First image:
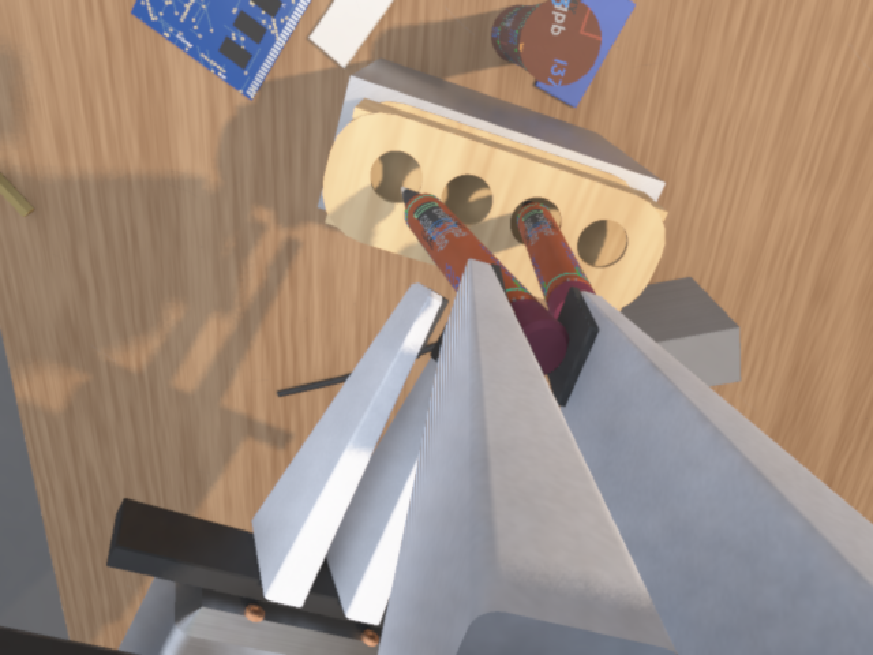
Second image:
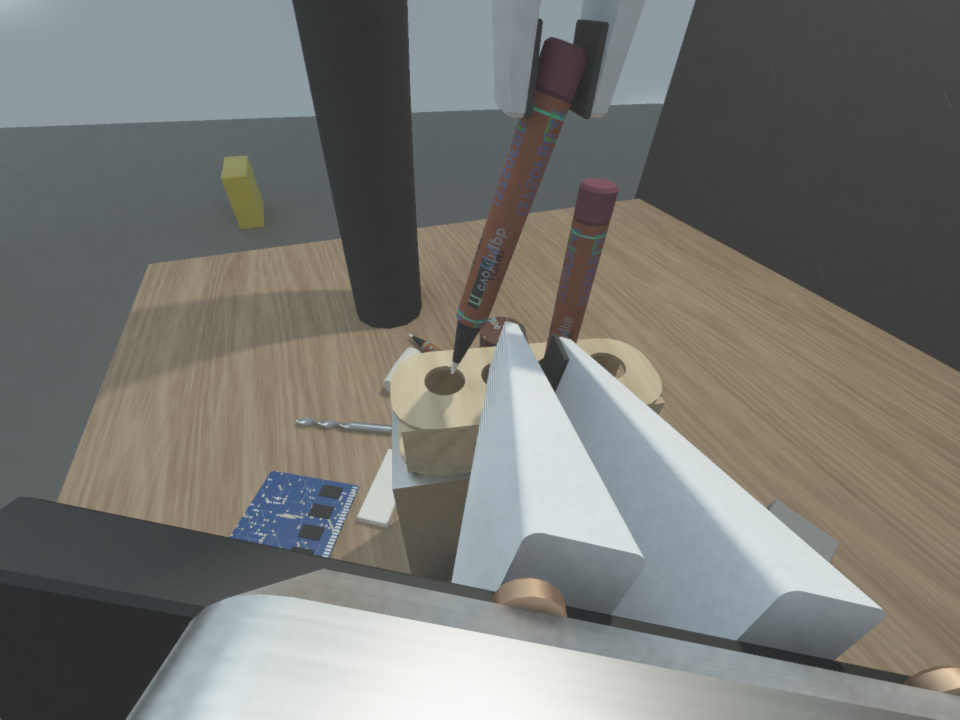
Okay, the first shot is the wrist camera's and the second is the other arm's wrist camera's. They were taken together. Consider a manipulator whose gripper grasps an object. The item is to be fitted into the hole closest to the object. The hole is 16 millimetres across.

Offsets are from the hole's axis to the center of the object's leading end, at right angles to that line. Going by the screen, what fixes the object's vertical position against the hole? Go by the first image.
Bring it higher

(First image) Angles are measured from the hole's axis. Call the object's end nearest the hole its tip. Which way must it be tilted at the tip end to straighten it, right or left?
right

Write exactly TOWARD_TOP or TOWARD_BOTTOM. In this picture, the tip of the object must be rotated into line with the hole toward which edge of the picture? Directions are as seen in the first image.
TOWARD_BOTTOM

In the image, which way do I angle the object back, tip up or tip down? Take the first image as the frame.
Tip down

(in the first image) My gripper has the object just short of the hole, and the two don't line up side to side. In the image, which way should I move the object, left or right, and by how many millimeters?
Left, 2.2 mm

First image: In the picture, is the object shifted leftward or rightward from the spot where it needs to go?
It's shifted rightward.
